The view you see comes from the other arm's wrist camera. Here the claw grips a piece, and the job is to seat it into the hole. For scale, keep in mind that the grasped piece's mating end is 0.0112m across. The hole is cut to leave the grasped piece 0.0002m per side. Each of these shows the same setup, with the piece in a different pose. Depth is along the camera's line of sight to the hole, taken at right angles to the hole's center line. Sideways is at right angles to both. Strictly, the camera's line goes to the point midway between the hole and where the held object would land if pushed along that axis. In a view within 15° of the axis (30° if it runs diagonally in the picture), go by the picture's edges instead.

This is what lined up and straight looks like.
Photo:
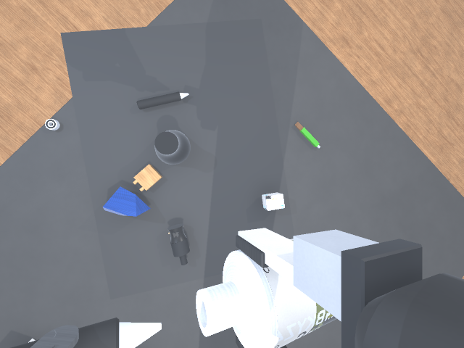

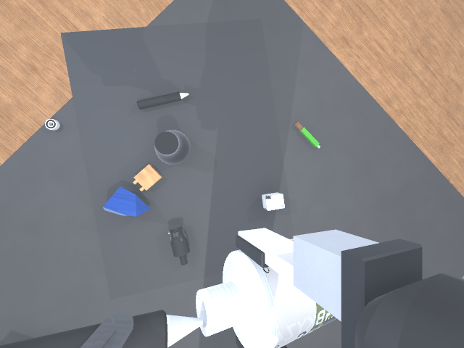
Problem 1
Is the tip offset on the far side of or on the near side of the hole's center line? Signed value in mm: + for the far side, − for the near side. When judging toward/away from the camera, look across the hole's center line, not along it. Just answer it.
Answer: -2.2
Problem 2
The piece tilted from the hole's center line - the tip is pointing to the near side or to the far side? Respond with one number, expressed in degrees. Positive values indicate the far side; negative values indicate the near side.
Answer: -2

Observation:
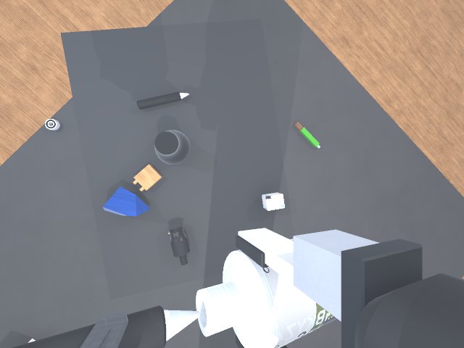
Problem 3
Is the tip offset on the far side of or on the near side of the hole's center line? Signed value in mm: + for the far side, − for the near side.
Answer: 0.0
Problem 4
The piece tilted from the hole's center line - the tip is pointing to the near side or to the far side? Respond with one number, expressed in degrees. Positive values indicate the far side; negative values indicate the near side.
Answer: 0

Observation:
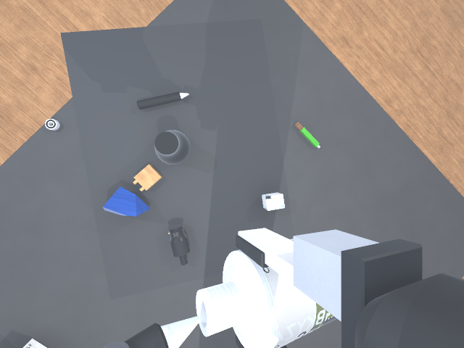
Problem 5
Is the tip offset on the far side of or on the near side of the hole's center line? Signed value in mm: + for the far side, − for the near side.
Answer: -3.8
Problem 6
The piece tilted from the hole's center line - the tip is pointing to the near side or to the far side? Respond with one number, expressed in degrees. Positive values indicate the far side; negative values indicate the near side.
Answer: +2

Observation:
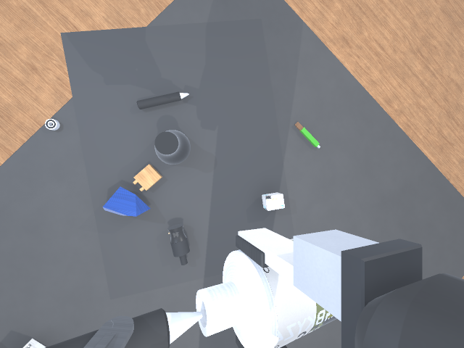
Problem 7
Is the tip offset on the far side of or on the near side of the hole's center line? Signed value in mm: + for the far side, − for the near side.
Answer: -1.8
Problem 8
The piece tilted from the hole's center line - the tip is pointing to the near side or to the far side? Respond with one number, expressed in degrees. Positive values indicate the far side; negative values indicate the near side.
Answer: +1

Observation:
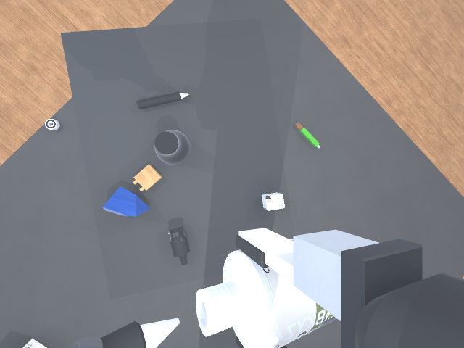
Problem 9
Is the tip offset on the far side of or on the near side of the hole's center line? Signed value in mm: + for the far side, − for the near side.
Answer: -0.1
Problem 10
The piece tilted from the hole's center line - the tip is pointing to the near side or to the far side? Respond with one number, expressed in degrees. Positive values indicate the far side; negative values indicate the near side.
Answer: +9

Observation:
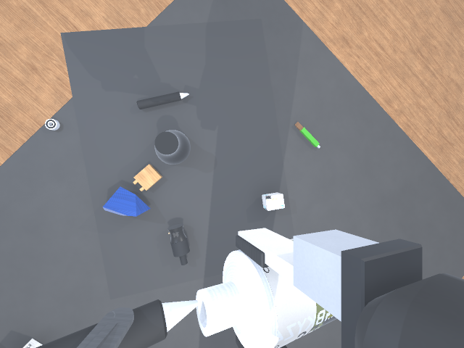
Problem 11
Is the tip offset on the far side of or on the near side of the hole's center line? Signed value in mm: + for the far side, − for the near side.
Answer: +1.7
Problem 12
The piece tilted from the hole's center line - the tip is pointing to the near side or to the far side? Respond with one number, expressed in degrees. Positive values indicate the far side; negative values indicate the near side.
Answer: -4

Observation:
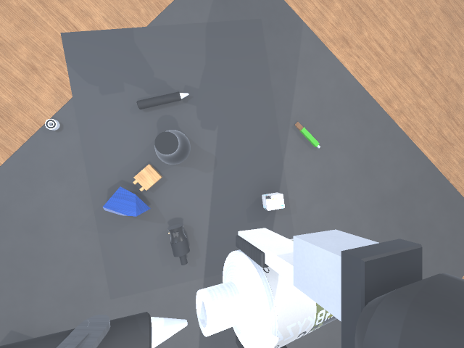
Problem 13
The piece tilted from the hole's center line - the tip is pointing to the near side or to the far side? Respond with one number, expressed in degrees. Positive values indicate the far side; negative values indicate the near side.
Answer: +3
